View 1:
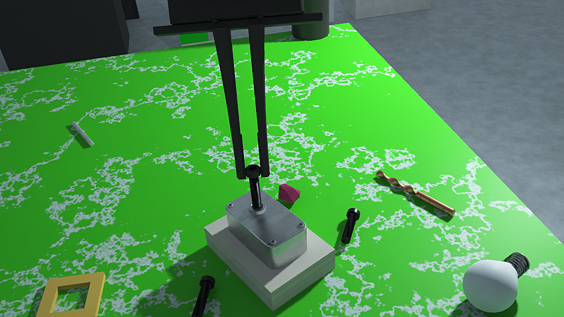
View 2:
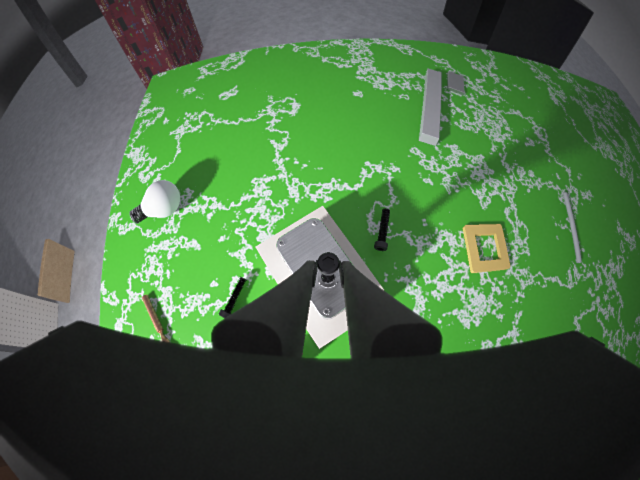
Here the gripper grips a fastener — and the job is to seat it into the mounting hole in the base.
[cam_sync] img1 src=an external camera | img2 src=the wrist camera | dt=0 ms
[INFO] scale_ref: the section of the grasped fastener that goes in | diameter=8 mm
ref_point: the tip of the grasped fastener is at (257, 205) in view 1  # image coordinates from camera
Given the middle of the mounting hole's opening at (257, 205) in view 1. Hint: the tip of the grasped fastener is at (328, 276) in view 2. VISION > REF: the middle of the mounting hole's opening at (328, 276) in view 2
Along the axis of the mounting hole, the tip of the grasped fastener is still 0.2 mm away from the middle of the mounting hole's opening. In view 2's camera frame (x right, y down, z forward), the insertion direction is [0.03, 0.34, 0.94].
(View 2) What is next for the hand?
It's lined up and straight, so push it straight in.
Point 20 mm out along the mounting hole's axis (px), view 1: (254, 187)
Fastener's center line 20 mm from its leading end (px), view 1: (254, 187)
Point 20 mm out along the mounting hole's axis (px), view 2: (328, 270)
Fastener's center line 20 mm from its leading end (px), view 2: (328, 270)
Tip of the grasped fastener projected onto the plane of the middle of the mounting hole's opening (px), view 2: (328, 276)
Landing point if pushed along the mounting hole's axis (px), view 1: (257, 205)
